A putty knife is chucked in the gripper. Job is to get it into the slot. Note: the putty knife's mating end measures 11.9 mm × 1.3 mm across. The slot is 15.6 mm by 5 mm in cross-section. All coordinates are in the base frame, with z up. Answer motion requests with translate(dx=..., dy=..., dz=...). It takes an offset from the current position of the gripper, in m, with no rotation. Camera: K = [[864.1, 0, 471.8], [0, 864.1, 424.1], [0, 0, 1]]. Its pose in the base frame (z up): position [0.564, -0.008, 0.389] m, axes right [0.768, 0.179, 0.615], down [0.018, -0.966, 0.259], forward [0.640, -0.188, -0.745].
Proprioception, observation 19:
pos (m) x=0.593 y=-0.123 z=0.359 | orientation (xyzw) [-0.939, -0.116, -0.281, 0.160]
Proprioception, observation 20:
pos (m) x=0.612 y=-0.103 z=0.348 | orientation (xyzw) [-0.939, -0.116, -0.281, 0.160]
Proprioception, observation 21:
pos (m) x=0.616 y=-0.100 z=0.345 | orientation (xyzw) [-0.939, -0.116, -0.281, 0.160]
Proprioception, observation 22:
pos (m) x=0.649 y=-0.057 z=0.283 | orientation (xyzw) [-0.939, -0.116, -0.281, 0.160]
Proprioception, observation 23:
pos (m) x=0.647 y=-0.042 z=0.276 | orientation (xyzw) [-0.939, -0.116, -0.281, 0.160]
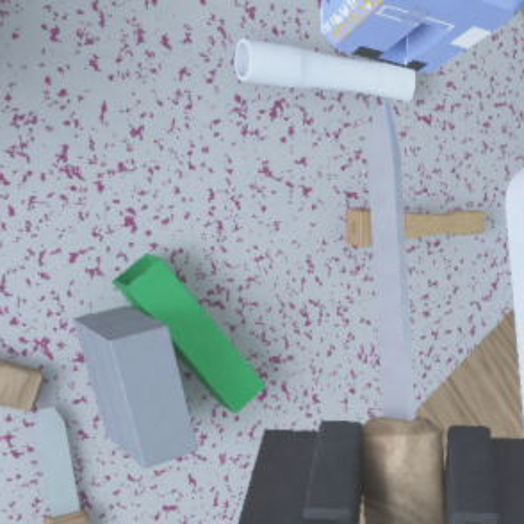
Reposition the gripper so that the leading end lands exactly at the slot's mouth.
translate(dx=0.004, dy=0.010, dz=0.001)
